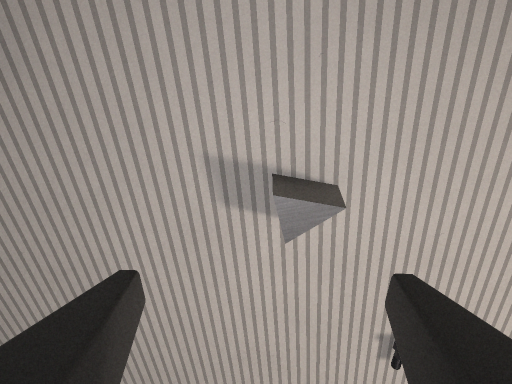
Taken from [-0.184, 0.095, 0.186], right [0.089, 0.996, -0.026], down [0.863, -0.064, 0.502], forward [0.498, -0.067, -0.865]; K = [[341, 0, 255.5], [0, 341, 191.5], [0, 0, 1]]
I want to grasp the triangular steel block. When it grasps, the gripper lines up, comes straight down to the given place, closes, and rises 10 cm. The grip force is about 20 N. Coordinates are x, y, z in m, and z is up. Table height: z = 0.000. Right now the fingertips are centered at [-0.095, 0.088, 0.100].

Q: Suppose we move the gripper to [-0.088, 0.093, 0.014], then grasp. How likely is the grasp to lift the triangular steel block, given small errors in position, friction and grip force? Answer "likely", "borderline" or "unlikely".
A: likely

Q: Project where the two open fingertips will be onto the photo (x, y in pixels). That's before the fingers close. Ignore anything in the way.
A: [201, 185] and [350, 186]

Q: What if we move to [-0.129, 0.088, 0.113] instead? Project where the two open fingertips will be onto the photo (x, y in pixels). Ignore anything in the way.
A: [95, 232] and [417, 235]

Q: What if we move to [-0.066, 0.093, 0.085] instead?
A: [183, 310] and [384, 313]

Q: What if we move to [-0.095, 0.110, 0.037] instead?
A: [224, 192] and [395, 194]

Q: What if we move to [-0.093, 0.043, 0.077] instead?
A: [57, 256] and [260, 259]

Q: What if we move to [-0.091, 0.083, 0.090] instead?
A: [140, 278] and [366, 281]

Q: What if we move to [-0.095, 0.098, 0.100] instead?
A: [172, 284] and [419, 288]

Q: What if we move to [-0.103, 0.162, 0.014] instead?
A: [321, 153] and [481, 154]
